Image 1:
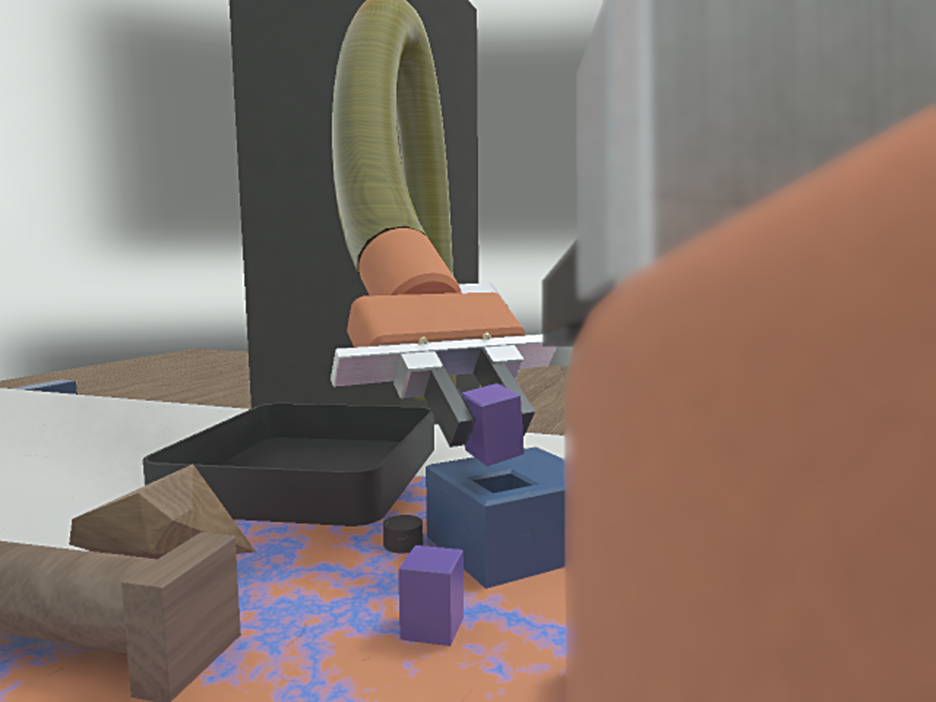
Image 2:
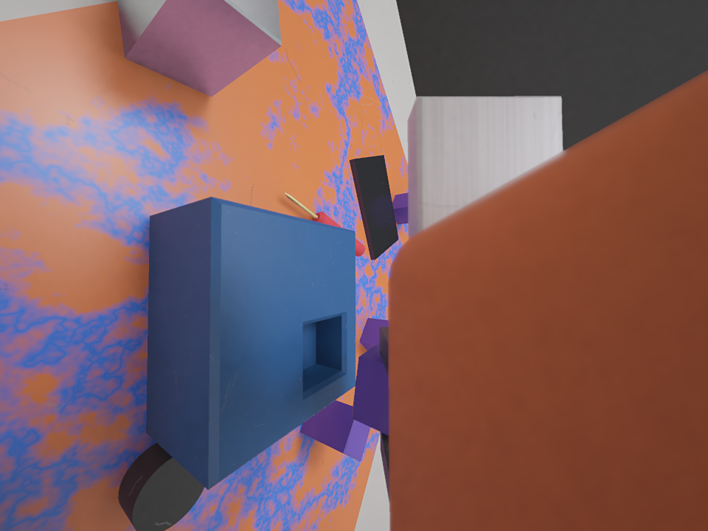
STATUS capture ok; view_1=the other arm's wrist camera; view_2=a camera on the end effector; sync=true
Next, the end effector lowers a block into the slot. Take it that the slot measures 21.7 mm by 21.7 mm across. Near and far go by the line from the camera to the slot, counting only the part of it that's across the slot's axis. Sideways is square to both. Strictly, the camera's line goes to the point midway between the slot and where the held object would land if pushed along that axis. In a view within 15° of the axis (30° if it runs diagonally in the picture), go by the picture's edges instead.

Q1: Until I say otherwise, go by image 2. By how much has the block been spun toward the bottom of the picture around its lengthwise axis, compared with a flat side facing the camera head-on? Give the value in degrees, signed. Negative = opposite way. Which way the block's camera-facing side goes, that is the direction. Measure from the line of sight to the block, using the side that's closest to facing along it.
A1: 27.1
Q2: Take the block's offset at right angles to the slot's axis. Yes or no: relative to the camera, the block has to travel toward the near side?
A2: Yes
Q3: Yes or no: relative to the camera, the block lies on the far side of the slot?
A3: Yes
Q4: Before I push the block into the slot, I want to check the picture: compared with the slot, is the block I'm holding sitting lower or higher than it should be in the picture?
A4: lower
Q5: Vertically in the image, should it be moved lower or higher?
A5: Higher
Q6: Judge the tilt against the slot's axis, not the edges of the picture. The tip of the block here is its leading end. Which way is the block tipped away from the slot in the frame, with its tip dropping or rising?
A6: rising
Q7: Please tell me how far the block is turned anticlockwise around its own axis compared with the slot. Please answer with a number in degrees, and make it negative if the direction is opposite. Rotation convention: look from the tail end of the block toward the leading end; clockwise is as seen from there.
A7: 0.0
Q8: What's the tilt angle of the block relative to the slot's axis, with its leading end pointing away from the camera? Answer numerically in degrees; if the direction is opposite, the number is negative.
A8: -8.4
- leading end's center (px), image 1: x=494, y=453
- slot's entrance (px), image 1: x=502, y=480
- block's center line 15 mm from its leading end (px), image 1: x=491, y=422
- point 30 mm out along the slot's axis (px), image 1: x=502, y=416
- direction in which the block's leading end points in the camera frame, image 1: [0.08, 0.96, 0.28]
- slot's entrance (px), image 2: x=327, y=350
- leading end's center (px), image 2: x=367, y=374
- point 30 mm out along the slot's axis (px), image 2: x=407, y=368
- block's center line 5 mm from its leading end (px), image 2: x=381, y=379
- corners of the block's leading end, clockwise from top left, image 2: x=358, y=356, x=380, y=341, x=374, y=389, x=351, y=414
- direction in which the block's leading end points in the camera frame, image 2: [-0.88, -0.12, 0.47]
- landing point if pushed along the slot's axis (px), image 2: x=332, y=365
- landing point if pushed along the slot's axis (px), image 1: x=494, y=484
